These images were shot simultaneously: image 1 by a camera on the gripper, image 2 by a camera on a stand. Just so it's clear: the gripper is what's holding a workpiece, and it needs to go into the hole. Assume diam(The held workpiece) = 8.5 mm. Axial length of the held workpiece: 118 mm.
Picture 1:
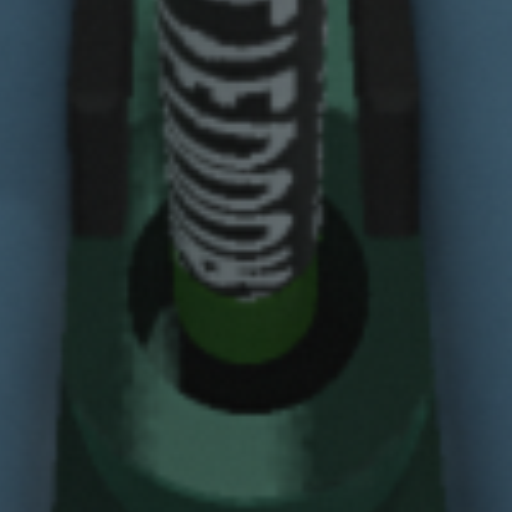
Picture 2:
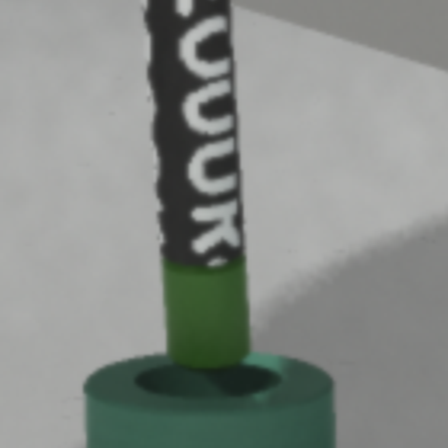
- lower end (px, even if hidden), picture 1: (245, 299)
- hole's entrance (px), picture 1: (248, 289)
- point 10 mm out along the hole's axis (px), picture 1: (247, 259)
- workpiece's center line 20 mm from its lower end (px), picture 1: (243, 171)
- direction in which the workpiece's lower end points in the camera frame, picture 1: [0.04, 0.58, 0.82]
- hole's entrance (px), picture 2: (207, 379)
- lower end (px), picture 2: (209, 359)
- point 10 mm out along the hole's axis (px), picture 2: (204, 281)
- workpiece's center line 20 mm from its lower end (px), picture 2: (197, 172)
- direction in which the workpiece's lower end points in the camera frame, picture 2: [0.10, 0.96, 0.25]
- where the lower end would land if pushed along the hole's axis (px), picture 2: (210, 377)
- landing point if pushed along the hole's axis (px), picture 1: (245, 304)

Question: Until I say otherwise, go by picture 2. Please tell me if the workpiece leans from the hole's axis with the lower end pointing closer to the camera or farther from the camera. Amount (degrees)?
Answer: 10° farther

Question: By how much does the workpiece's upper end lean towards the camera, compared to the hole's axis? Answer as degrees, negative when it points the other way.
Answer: 10

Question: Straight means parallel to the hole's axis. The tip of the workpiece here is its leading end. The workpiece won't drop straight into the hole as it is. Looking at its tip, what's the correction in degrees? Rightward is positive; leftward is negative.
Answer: -2°

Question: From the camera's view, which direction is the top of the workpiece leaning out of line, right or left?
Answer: Left

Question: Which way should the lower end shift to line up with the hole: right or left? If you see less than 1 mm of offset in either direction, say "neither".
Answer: neither

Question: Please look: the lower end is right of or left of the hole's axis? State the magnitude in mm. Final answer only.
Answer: 0.3 mm right

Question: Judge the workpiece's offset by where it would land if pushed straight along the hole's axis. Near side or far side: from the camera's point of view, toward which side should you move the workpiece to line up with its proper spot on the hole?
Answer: Near side

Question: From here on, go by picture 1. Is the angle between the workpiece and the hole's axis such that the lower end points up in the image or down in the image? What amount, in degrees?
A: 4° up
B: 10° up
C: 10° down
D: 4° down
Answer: C
